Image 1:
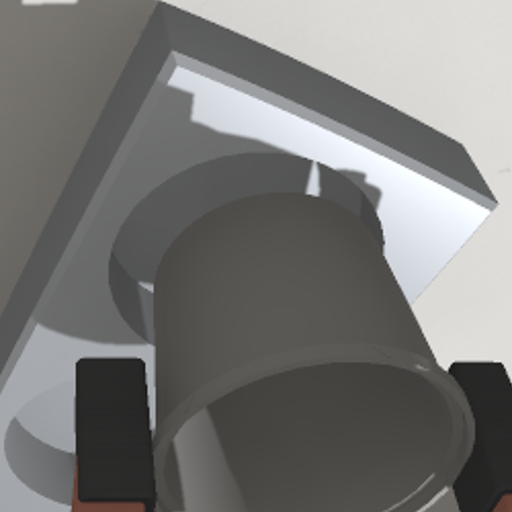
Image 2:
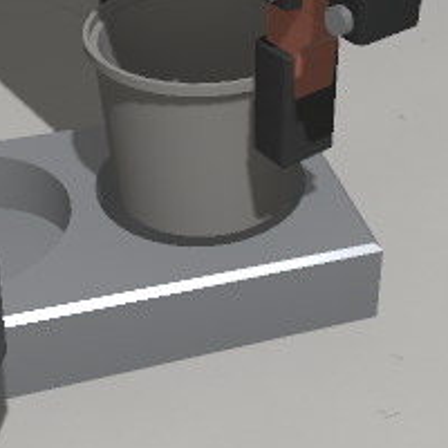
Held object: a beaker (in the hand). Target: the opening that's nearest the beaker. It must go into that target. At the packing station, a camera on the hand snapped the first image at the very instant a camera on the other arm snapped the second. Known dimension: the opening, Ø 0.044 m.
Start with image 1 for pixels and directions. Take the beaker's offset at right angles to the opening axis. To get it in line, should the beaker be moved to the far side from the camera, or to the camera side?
To the camera side, 2.4 mm.
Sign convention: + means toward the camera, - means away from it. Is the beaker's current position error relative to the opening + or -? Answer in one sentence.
The error is -.
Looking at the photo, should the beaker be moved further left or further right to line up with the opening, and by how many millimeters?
Further left, 2.5 mm
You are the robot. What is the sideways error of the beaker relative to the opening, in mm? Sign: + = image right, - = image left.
+2.5 mm
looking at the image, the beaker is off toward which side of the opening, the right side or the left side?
the right side
